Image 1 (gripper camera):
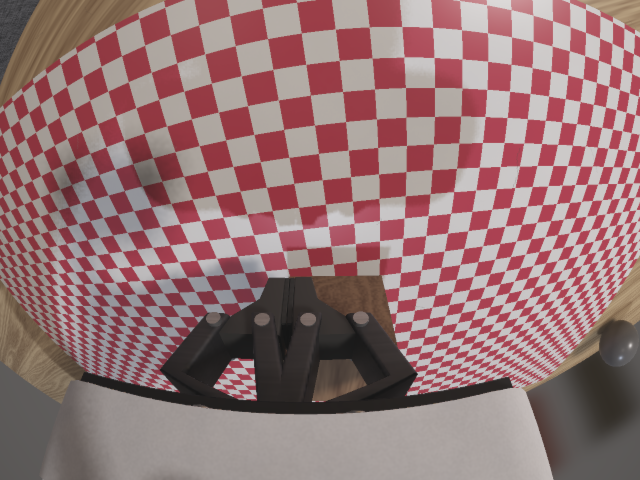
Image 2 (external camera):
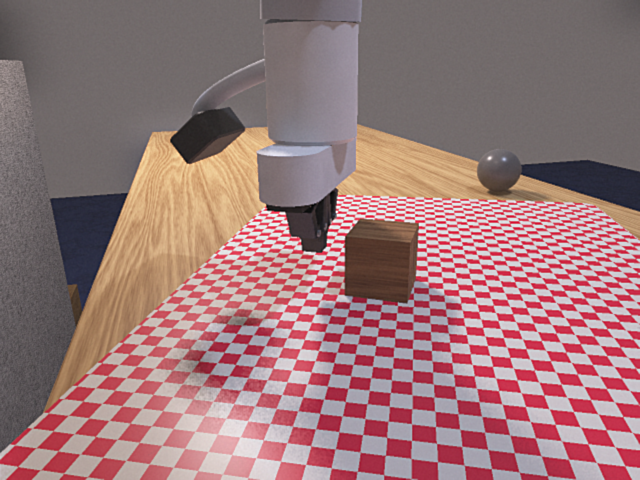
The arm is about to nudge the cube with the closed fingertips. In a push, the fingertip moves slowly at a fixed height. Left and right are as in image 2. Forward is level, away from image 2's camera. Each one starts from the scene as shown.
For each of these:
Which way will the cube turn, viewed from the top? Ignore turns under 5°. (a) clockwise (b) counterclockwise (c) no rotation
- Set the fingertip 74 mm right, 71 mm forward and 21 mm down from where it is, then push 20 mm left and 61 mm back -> c
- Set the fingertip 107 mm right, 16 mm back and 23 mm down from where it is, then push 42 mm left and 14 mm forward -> c
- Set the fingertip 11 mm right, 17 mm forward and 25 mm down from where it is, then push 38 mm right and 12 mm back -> c
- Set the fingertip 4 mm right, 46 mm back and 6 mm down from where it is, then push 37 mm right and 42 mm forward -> a
